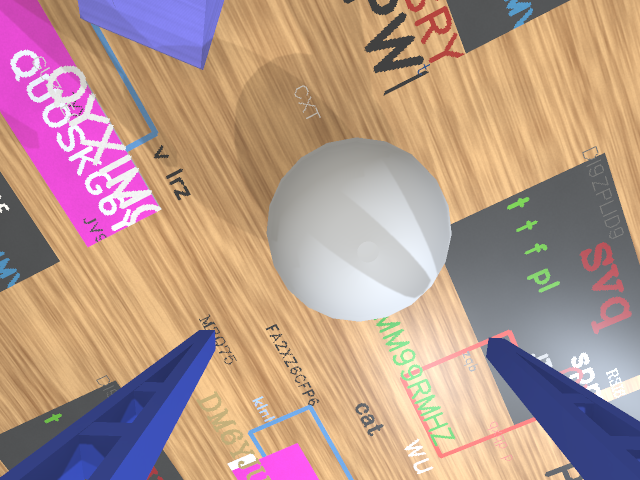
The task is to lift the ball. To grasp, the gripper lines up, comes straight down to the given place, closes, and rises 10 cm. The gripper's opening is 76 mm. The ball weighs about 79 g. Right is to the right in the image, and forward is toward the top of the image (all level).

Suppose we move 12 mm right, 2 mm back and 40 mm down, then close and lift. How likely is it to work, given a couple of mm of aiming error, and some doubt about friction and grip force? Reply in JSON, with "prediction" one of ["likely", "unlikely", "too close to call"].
{"prediction": "unlikely"}
